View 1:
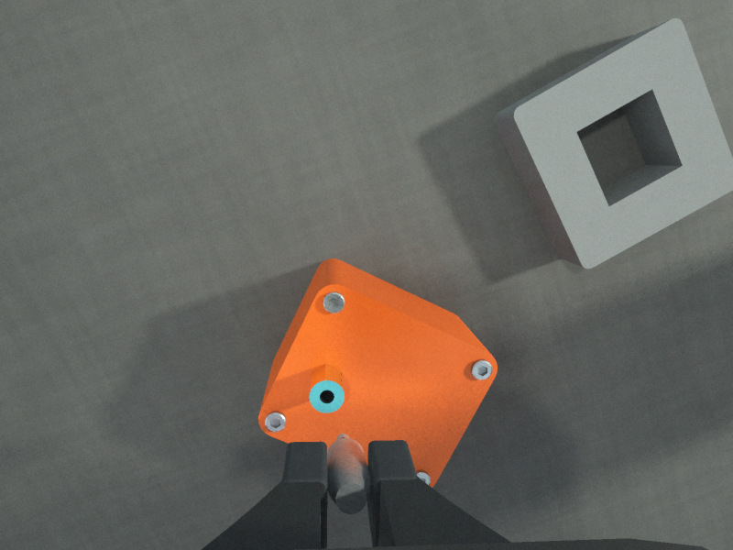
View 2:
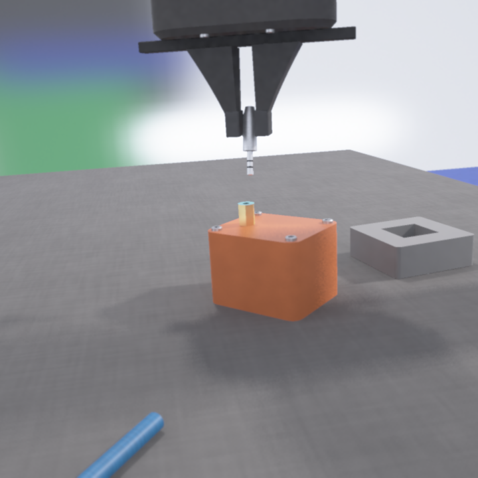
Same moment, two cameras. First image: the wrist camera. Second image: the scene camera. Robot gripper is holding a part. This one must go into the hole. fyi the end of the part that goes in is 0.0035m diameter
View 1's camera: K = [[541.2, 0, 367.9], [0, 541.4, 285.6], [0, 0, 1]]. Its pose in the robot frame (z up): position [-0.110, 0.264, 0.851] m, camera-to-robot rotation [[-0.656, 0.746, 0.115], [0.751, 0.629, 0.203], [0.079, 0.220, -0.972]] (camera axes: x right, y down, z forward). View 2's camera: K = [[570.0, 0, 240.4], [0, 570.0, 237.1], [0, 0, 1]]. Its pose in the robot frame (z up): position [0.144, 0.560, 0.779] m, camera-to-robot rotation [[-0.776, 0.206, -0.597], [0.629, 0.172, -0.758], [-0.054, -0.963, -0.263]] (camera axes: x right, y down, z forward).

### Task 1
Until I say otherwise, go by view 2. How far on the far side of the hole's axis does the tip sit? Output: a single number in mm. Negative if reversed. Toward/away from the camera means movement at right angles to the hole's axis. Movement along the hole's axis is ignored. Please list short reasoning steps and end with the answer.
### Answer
View 2: tip at (250, 175), hole at (246, 203)
View 1: tip at (343, 440), hole at (326, 396)
Let g be the gap along the axis, d the offset away from view 2's camera, and s the offset to the right in view 2
s ≈ 3.1 mm
In view 2 it looks 15.7 mm out along the axis: 0.98 g + 0.21 d = 15.7
In view 1 it looks 10.7 mm out along the axis: 0.41 g - 0.9 d - 0.16 s = 10.7
Solving: g = 17.0 mm, d = -4.7 mm
Answer: -4.7
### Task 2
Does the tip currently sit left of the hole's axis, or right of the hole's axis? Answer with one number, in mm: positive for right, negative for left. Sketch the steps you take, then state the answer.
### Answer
Tip at (250, 175), hole at (246, 203)
Gap along the axis ≈ 17.1 mm
Pushed straight in, it lands at (251, 204)
Its miss has a component of 5.4 px right
Scale that way ≈ 1.72 px/mm
Offset = 5.4 / 1.72 = 3.1 mm
Answer: 3.1
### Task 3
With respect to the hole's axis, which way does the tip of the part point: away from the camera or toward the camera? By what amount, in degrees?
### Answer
Toward, 13°
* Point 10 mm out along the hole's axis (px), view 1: (327, 412)
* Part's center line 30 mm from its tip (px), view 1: (348, 481)
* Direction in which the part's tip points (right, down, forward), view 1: [-0.08, 0.02, 1.00]
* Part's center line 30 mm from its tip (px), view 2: (249, 122)
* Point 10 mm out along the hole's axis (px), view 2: (245, 186)
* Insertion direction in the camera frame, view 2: [0.05, 0.96, 0.26]
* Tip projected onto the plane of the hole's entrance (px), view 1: (341, 409)
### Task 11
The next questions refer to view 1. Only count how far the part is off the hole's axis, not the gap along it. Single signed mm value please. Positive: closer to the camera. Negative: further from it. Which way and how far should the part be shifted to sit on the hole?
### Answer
4.2
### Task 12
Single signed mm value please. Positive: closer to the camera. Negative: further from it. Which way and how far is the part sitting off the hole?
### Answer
-4.2
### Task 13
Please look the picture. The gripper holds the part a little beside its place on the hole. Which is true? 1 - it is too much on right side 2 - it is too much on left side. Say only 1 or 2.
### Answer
1
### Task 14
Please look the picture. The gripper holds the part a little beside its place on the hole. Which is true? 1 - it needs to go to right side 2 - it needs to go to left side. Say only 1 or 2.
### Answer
2
